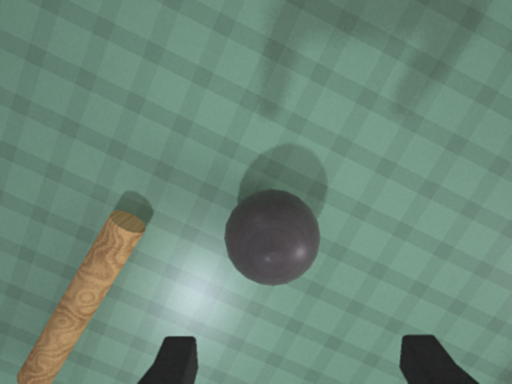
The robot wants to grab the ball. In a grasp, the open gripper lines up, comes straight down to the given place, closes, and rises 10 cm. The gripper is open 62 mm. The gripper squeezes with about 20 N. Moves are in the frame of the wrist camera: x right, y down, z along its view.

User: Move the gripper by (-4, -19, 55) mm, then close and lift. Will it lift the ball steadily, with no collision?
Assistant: No.

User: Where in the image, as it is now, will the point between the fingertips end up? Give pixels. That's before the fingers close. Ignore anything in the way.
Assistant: (275, 255)
